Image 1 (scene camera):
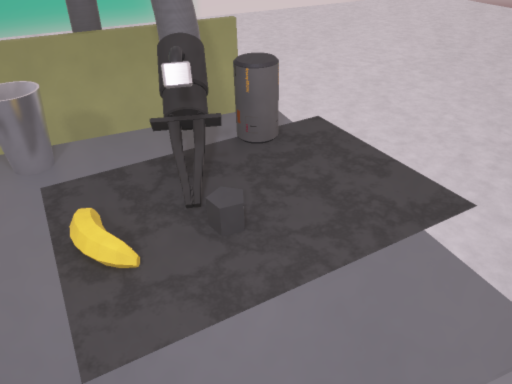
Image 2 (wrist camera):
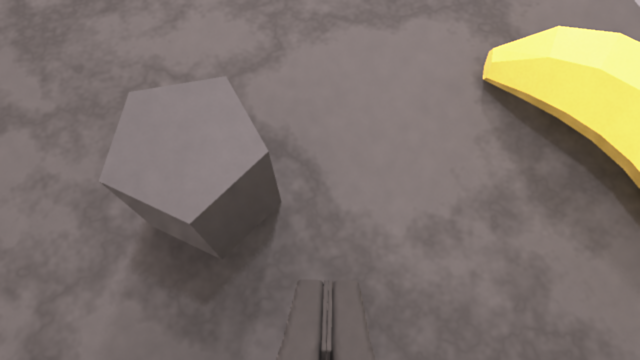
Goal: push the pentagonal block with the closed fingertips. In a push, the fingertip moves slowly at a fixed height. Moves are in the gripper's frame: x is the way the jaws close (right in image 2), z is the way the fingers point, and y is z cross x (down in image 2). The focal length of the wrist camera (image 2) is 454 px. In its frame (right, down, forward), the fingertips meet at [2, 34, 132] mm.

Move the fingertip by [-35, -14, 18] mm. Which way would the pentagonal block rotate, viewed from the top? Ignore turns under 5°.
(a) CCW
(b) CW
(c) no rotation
b

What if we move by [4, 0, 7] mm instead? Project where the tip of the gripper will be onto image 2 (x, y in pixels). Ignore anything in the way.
[342, 280]
